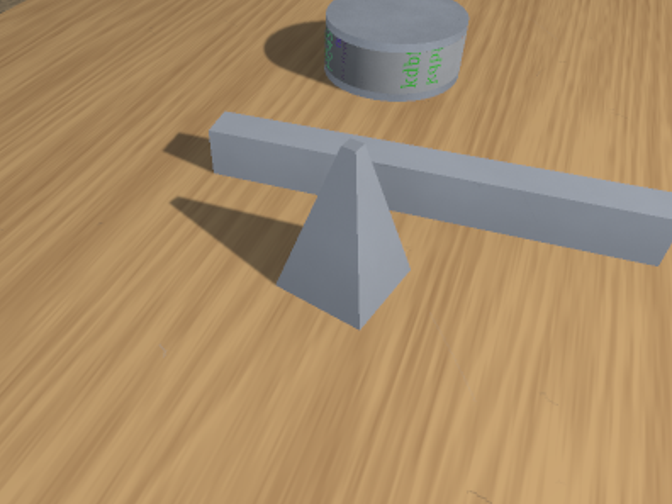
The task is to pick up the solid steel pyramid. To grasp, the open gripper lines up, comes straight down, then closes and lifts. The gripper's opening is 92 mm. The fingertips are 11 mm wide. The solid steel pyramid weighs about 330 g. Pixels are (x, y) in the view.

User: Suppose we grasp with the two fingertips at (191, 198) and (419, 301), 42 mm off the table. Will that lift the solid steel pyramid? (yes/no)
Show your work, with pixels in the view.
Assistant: Way in: clear.
Between the pads: nothing. They close 17 mm to the side of it.
Answer: no
